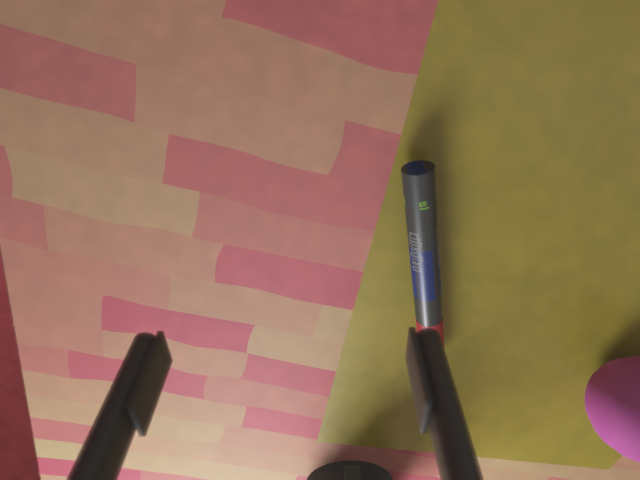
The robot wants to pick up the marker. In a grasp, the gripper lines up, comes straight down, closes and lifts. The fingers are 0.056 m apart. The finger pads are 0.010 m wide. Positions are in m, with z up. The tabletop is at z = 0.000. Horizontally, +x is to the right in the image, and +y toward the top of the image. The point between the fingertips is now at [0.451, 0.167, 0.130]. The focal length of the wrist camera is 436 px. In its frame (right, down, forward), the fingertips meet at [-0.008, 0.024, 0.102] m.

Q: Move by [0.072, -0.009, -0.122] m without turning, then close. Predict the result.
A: It's held firmly, and lifts cleanly.
